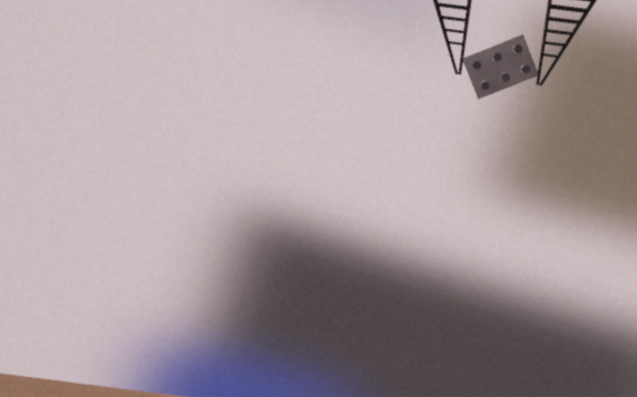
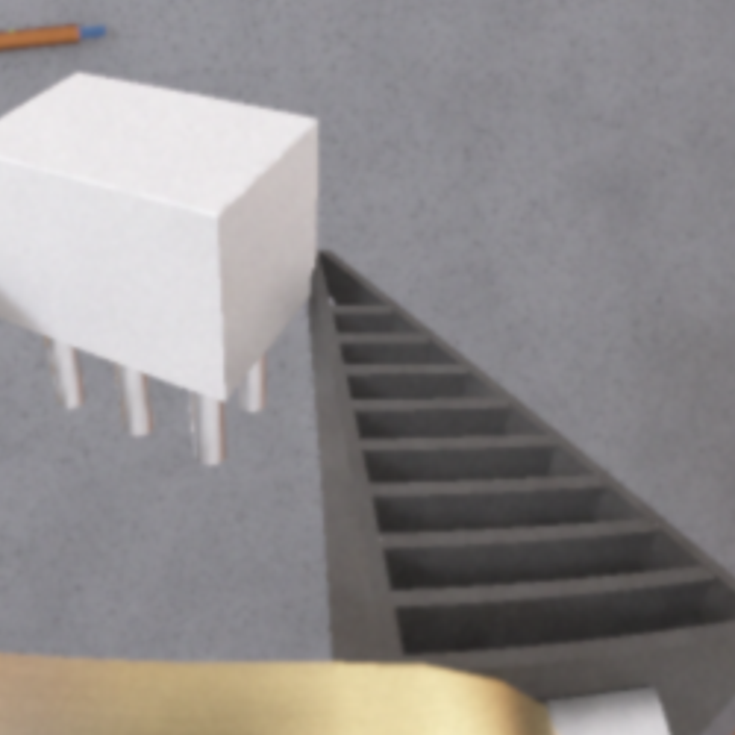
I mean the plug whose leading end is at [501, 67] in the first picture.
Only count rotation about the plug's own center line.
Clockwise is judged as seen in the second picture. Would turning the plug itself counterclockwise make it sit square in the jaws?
yes

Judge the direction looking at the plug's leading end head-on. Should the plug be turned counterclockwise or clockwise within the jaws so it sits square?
clockwise

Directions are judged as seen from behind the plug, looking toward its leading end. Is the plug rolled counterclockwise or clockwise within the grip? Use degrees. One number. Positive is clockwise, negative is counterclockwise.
29

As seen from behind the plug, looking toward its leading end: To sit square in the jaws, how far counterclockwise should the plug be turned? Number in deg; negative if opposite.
29

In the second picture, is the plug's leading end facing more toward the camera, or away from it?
away
